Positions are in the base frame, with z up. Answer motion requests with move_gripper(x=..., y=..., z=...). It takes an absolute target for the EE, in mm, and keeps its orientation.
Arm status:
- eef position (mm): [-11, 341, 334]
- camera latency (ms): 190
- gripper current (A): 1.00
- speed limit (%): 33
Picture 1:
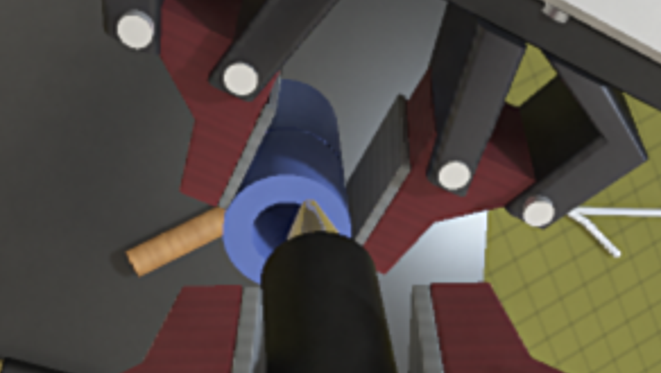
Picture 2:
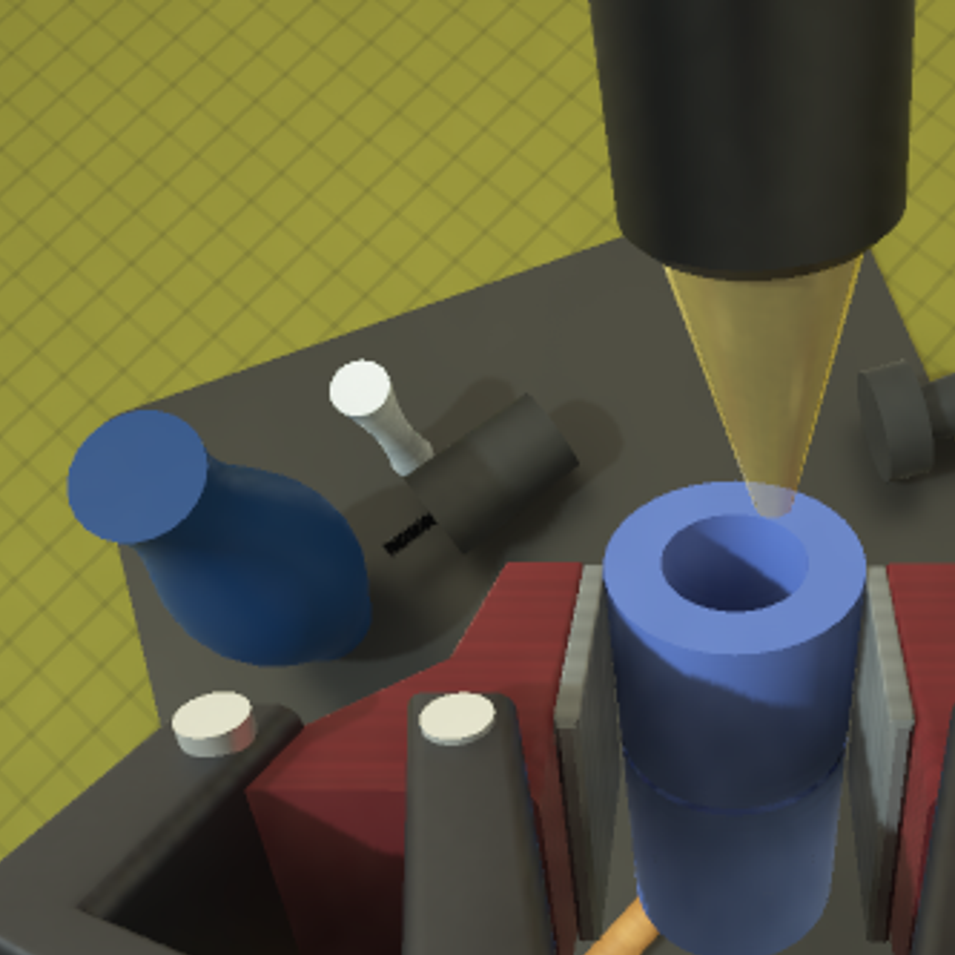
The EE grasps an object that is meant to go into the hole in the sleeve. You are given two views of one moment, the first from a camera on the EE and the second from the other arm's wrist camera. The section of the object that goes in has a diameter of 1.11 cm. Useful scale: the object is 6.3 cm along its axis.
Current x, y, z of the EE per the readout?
[-11, 341, 334]
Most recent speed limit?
33%
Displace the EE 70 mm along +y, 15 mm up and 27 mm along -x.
move_gripper(x=-38, y=411, z=349)
